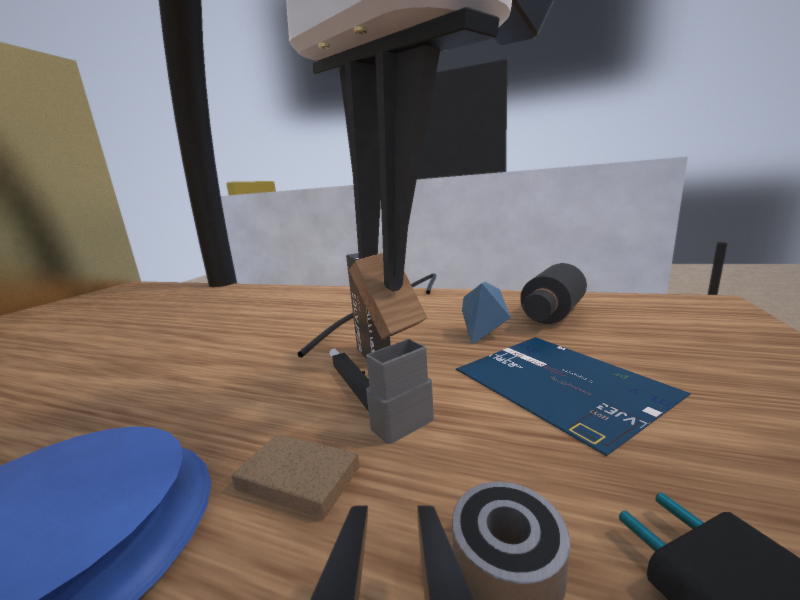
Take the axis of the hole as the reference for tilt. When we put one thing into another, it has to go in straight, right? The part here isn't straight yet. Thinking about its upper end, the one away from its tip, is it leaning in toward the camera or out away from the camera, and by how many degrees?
Out away from the camera, 26 degrees.
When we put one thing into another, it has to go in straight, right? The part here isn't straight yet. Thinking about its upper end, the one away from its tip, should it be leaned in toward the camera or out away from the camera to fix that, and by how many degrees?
In toward the camera, 26 degrees.
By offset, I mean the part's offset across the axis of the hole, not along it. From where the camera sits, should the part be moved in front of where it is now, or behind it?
in front
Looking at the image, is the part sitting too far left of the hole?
No
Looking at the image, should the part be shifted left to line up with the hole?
Yes
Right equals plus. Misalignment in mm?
5.7 mm
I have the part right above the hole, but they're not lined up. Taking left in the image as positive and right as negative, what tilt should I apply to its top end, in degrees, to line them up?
-21°
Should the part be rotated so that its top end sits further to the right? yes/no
yes
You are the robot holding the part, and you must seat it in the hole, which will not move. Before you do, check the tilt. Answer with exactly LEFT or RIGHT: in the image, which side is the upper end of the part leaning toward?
LEFT
